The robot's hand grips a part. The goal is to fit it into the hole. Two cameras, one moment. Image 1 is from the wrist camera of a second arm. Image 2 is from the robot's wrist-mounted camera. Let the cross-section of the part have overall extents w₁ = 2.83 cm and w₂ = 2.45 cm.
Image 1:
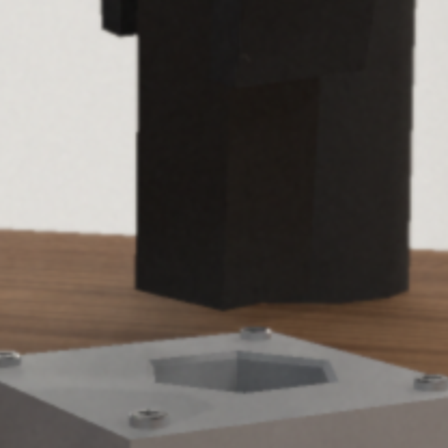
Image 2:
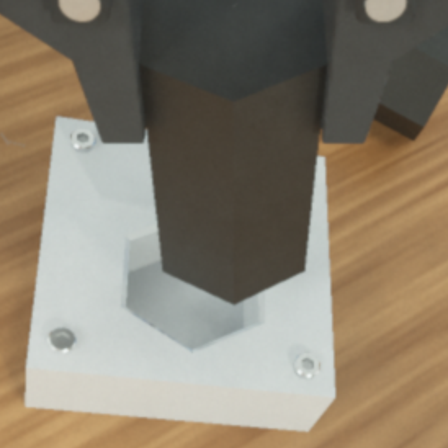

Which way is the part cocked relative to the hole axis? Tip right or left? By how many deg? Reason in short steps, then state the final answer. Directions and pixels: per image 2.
Tip at (233, 239)
30 mm back along its center line: (233, 108)
If it were straight, that would be at (277, 128)
The difference has a component of 48.1 px left
At about 6.83 px/mm, that's 48.1 / 6.83 = 7.0 mm
Its upper end leans asin(7.0 / 30) = 13° that way, so its tip points right
Final answer: right, 13°
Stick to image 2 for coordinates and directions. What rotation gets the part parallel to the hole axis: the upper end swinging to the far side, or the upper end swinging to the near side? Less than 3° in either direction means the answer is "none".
none
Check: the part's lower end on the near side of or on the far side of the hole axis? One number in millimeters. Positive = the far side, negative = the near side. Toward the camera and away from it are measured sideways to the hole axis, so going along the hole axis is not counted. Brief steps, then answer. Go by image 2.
Image 2: tip at (233, 239), hole at (195, 278)
Image 1: tip at (220, 273), hole at (240, 370)
Let g be the gap along the axis, d the offset away from image 2's camera, and s the offset to the right in image 2
s ≈ 4.1 mm
In image 2 it looks 8.7 mm out along the axis: 0.53 g + 0.85 d - 0.02 s = 8.7
In image 1 it looks 14.0 mm out along the axis: 0.98 g - 0.05 d + 0.19 s = 14.0
Solving: g = 13.6 mm, d = 1.9 mm
Final answer: 1.9
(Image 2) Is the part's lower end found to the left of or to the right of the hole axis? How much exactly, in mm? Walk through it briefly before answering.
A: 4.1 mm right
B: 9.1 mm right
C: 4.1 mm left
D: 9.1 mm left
Tip at (233, 239), hole at (195, 278)
Gap along the axis ≈ 13.6 mm
Pushed straight in, it lands at (218, 278)
Its miss has a component of 21.9 px right
Scale that way ≈ 5.32 px/mm
Offset = 21.9 / 5.32 = 4.1 mm
Final answer: A
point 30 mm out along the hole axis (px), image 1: (241, 161)
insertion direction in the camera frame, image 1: [0.00, 0.99, 0.14]
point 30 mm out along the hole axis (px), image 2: (228, 182)
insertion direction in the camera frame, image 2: [-0.22, 0.42, 0.88]
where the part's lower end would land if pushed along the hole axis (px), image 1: (220, 365)
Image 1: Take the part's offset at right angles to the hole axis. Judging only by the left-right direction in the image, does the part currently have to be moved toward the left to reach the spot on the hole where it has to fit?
No
